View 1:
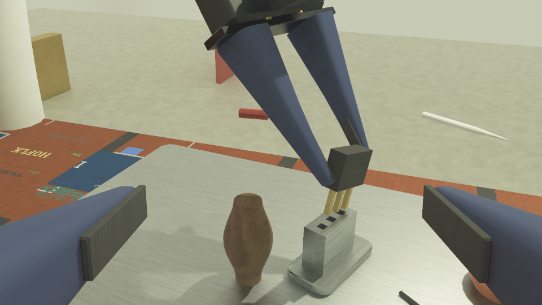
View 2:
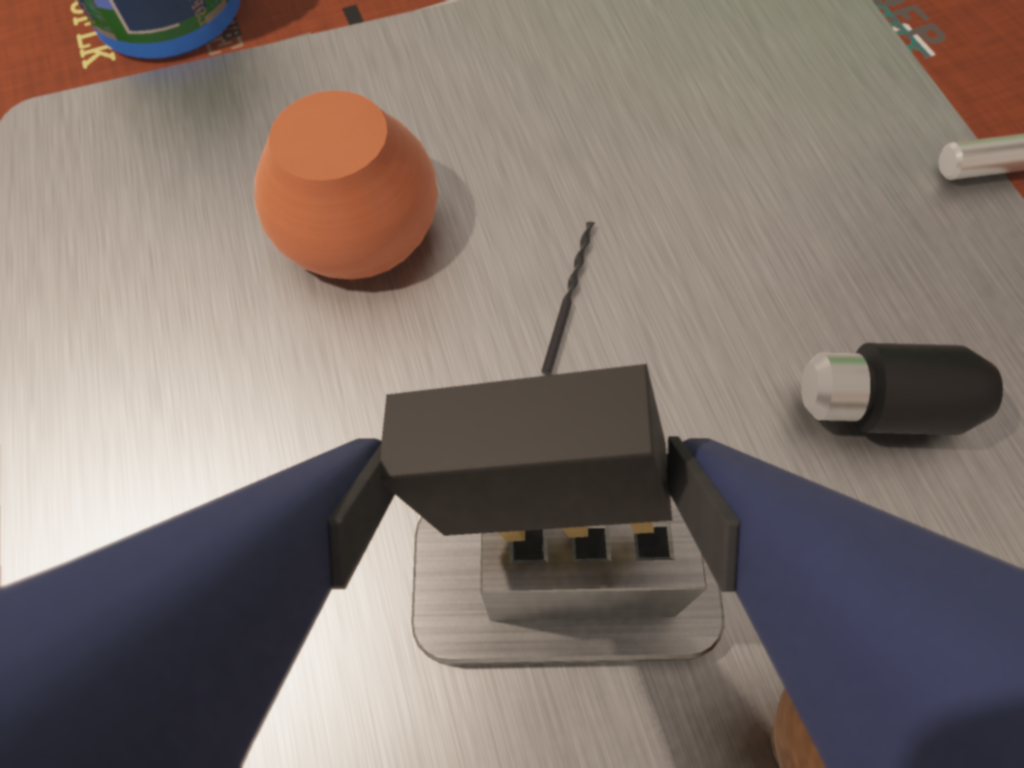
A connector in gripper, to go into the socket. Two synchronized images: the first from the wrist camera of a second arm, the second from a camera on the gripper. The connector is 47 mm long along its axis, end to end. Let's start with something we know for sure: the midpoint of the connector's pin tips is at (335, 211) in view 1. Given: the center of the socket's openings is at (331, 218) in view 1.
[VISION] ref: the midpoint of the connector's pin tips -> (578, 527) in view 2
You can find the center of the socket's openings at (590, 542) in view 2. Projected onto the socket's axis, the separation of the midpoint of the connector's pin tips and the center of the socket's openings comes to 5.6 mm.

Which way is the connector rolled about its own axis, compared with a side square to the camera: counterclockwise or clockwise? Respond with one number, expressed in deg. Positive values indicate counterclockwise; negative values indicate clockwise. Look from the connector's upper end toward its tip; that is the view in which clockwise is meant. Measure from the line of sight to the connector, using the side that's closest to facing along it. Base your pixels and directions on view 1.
-26
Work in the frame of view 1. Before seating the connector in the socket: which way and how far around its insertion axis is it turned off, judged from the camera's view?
clockwise 2°
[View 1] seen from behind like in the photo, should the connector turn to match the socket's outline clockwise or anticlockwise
anticlockwise
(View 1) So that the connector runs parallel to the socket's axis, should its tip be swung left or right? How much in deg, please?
right, 10°
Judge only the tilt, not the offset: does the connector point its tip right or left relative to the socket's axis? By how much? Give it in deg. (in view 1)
left, 10°
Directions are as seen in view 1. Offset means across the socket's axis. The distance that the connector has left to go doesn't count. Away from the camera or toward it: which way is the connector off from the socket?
away
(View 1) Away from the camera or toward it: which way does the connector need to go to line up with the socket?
toward
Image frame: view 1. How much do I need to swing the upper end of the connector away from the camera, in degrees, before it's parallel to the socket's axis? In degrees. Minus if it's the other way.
-11
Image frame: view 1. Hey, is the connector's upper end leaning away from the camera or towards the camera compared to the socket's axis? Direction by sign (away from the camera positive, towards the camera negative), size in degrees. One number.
+11
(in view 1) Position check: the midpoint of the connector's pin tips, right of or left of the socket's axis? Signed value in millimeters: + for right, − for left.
+3
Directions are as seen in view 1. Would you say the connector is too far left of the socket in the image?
No
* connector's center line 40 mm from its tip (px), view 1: (349, 158)
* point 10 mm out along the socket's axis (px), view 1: (332, 206)
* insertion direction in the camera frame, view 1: [-0.02, 0.90, 0.43]
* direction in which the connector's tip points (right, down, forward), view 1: [-0.21, 0.94, 0.28]
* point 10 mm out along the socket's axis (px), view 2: (594, 528)
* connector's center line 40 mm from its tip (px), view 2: (523, 443)
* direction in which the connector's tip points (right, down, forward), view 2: [0.27, 0.46, 0.85]
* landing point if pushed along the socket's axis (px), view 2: (576, 535)
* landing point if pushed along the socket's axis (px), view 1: (335, 217)
